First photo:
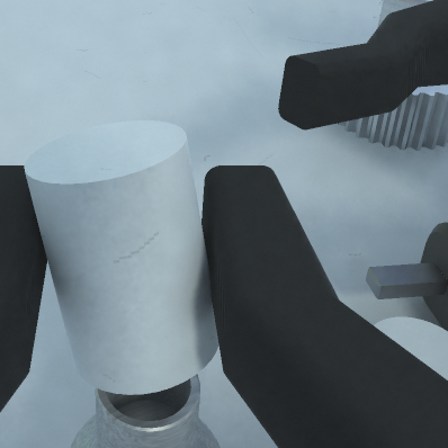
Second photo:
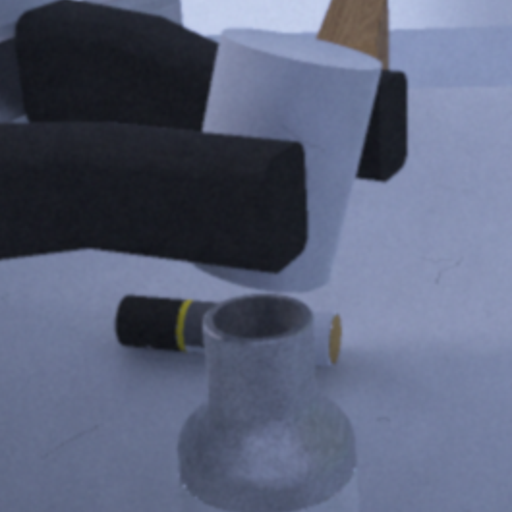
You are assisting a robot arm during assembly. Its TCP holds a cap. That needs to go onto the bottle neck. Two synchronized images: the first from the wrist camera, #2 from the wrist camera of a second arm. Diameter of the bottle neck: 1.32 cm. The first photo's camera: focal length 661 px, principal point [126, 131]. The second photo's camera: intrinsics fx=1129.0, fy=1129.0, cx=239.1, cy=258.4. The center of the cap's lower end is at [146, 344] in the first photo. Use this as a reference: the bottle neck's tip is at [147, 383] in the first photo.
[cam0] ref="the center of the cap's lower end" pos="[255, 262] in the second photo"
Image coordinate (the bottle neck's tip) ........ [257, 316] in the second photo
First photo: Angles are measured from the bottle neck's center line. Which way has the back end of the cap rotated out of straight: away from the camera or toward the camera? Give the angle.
Away from the camera, 10.7°

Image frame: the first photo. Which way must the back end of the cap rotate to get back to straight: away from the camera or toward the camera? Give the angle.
Toward the camera, 10.7°

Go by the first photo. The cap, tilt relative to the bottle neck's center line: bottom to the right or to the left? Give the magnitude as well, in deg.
right, 11.2 degrees

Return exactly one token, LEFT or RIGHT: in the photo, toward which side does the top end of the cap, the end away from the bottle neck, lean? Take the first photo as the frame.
LEFT

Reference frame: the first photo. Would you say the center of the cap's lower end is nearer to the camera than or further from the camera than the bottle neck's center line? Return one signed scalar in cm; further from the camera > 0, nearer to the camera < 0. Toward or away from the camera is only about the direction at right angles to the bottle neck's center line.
0.00
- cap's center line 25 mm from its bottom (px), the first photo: [105, 151]
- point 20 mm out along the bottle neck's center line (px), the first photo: [150, 259]
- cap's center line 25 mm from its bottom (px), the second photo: [301, 50]
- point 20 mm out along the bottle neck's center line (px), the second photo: [247, 156]
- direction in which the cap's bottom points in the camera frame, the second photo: [-0.19, 0.92, 0.33]
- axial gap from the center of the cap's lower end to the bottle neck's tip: 0.69 cm
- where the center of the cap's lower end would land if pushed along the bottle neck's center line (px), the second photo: [259, 315]
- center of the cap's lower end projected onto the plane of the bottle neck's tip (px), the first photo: [145, 383]
